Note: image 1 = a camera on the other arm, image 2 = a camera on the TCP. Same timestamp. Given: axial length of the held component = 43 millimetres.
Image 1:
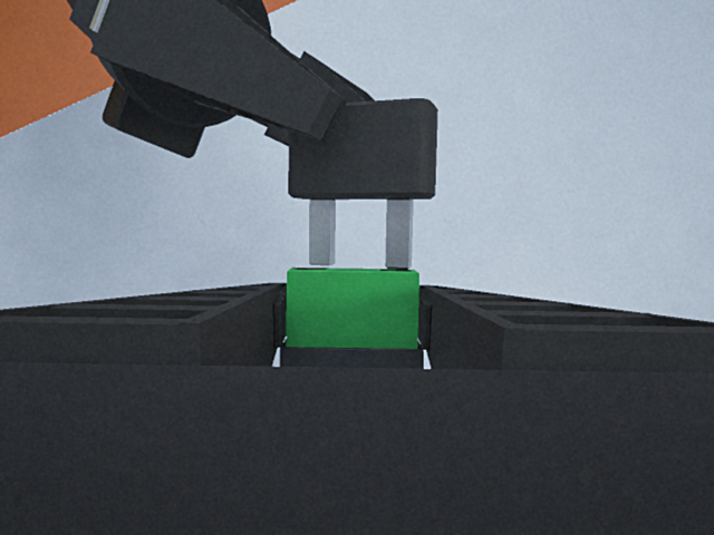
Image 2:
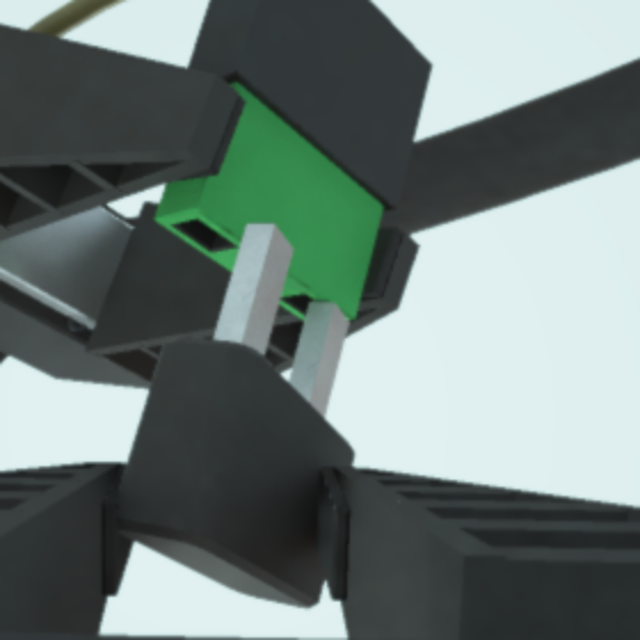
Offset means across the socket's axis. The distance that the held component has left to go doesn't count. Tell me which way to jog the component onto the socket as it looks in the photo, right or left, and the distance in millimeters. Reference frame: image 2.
Left, 5.9 millimeters
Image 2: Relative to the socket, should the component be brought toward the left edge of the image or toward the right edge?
It should be brought toward the left edge.
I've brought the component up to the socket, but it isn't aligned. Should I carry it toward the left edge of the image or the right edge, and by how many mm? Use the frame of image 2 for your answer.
The left edge, 5.9 mm
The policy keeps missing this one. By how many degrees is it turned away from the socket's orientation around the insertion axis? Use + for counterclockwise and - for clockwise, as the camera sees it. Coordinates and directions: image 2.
-19°
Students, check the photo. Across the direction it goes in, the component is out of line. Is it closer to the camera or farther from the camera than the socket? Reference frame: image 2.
Closer
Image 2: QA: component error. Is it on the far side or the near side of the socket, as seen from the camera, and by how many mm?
Near side, 4.3 mm
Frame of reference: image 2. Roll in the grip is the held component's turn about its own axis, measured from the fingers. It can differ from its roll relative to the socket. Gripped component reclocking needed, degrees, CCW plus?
-27°
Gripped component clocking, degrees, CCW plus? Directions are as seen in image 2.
+27°
